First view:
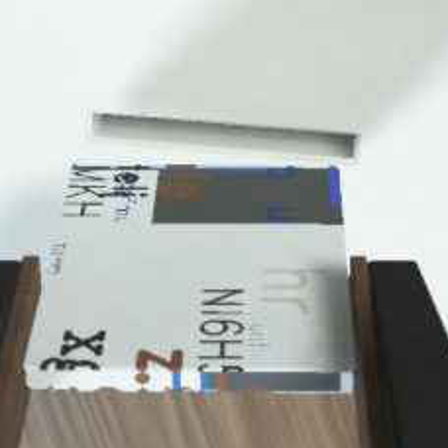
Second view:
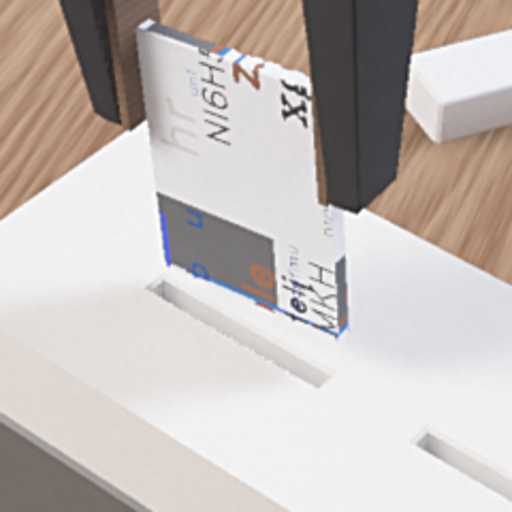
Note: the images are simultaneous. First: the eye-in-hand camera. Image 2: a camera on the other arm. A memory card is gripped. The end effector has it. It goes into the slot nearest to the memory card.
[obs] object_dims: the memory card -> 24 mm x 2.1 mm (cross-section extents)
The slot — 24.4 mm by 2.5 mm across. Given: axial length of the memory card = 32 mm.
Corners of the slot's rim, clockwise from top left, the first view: [91, 114], [355, 137], [353, 161], [91, 138]
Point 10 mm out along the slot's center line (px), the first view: [207, 189]
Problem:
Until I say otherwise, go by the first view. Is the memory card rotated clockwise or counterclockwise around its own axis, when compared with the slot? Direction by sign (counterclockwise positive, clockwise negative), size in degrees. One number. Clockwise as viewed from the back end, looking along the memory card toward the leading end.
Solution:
+2
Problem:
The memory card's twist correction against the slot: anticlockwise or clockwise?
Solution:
The twist correction is clockwise.
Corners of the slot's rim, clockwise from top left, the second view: [149, 287], [163, 276], [332, 373], [318, 386]
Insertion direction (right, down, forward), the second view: [-0.03, 0.75, 0.66]
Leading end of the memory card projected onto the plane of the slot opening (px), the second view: [254, 325]
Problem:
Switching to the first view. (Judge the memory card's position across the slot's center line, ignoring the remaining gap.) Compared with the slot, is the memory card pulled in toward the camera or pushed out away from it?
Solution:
Pushed out
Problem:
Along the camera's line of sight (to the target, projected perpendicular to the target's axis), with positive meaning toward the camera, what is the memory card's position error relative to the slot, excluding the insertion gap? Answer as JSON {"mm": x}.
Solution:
{"mm": -2}
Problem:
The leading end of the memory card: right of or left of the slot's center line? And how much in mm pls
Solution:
1 mm left
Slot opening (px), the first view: [222, 137]
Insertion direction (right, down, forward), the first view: [0.11, -0.45, 0.88]
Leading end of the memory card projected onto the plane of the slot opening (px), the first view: [211, 152]
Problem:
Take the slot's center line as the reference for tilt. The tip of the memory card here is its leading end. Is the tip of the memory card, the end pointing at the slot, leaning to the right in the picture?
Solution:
No
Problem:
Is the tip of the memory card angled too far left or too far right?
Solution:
Too far left
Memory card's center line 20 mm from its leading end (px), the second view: [242, 152]
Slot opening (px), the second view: [238, 329]
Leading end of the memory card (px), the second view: [254, 298]
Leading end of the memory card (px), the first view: [205, 173]
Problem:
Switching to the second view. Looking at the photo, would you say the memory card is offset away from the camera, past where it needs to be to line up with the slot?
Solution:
Yes
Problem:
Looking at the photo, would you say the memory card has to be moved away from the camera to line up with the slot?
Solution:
No
